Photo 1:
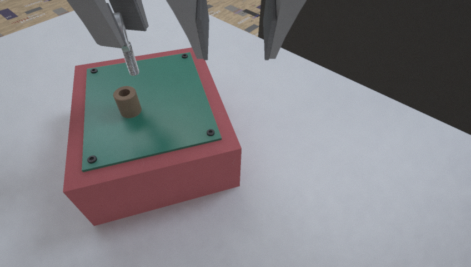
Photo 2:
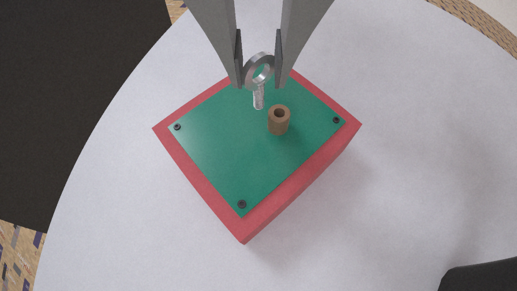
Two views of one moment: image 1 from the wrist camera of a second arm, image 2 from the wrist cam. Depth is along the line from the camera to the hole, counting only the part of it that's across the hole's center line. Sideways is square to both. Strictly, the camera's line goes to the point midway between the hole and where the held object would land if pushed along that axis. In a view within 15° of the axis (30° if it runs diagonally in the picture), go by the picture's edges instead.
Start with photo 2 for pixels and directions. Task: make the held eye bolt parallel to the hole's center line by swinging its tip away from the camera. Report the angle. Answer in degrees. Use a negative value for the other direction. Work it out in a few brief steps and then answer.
If it were straight, the held eye bolt would be seen about 37° from end-on
It's seen about 37° from end-on
Its back end leans 37 - 37 = 0°
So: 0
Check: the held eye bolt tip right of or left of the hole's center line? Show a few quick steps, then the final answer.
Tip at (258, 105), hole at (279, 112)
Gap along the axis ≈ 6.4 mm
Pushed straight in, it lands at (258, 112)
Its miss has a component of 20.8 px left
Scale that way ≈ 1.7 px/mm
Offset = 20.8 / 1.7 = 12.2 mm
So: Left
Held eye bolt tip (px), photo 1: (134, 73)
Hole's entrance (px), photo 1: (124, 92)
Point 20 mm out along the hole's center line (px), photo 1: (114, 65)
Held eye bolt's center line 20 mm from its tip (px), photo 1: (125, 44)
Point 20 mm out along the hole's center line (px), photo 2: (282, 90)
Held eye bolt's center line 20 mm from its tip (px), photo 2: (258, 81)
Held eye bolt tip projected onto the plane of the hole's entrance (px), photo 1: (137, 81)
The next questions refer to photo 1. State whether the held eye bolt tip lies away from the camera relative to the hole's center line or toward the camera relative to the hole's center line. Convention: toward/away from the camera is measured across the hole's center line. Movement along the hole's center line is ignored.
Away
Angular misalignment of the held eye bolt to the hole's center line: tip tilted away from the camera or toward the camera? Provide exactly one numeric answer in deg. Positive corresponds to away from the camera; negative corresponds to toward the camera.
0
